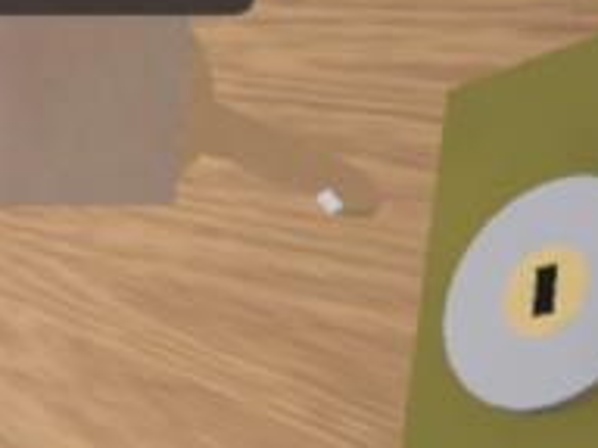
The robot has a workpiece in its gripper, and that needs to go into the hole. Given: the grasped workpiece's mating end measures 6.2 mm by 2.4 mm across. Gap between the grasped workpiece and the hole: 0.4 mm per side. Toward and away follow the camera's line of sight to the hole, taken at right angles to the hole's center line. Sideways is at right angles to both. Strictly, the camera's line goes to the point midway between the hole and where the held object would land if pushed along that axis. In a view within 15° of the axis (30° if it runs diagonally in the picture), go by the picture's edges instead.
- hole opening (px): (545, 290)
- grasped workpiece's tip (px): (375, 207)
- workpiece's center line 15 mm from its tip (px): (268, 157)
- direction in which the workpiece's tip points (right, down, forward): [0.87, 0.35, 0.36]
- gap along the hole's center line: 27 mm
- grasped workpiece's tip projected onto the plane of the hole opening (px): (521, 296)

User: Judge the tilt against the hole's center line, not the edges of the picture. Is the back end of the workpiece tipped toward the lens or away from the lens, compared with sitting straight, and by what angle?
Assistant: Away from the lens, 8°

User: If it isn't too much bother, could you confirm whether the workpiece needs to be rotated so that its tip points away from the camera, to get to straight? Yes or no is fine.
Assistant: Yes

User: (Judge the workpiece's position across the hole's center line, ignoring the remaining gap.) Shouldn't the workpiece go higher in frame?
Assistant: Yes

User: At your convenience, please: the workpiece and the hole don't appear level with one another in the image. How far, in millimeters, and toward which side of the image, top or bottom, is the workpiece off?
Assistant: Toward the bottom, 2 mm

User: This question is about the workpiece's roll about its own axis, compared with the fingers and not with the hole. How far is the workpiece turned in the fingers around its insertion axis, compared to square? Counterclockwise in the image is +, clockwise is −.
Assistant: -14°

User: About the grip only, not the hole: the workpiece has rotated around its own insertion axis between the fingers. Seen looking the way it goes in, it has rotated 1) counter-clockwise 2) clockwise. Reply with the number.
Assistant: 2

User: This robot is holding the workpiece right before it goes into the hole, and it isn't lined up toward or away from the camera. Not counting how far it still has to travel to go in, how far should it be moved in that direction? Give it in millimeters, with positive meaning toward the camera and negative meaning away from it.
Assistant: +3 mm

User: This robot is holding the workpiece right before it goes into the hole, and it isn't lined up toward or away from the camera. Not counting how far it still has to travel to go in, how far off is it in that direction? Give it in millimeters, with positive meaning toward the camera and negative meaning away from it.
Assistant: -3 mm

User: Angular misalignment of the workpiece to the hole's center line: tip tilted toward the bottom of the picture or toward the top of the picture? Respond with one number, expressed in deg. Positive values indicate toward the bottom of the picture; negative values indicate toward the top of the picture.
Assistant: -6
